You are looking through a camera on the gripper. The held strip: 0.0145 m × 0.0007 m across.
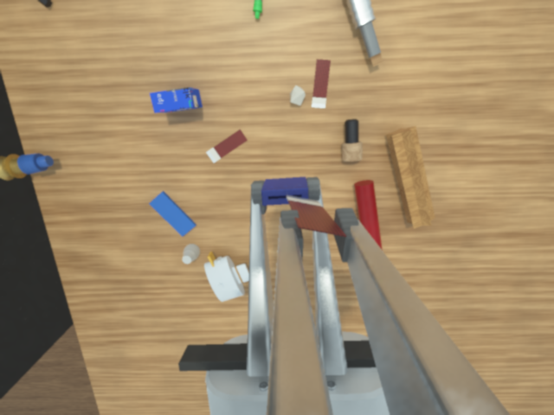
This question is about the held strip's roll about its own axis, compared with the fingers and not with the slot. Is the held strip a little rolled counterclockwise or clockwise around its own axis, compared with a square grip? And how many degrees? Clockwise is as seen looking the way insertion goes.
13.5° clockwise
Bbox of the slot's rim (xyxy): [268, 194, 301, 199]
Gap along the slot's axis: 2 mm
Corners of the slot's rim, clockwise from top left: [268, 196], [301, 194], [301, 197], [268, 199]

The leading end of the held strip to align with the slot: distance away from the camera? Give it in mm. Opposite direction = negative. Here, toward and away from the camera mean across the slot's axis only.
0
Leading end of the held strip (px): [302, 198]
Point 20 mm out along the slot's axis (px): [283, 211]
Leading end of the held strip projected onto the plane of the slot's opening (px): [302, 197]
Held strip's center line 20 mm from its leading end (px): [309, 209]

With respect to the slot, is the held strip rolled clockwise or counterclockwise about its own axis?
Clockwise

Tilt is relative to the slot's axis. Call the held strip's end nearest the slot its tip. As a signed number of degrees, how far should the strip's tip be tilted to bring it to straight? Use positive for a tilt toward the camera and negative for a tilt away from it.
+4.3°

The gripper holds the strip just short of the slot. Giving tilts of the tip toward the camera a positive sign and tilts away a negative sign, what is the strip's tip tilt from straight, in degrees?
-4.3°
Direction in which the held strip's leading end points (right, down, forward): [-0.05, -0.24, 0.97]
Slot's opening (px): [284, 197]
